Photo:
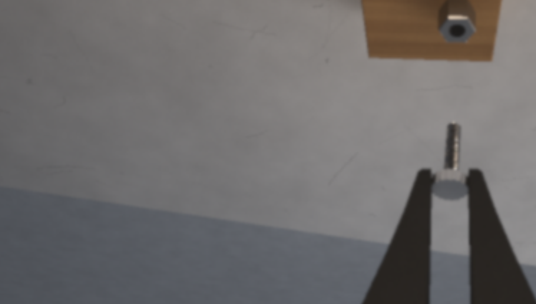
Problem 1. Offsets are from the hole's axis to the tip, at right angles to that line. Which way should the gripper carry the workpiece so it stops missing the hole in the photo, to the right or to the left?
It should carry it to the right.
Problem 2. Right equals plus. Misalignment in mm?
-1.1 mm
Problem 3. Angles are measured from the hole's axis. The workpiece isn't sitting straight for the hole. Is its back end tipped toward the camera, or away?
Toward
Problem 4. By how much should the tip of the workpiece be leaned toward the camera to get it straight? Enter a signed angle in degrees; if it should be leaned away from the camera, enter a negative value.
4°
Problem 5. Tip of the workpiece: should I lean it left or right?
Left.
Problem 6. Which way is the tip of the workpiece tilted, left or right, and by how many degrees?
Right, 3 degrees
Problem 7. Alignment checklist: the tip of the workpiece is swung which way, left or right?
right
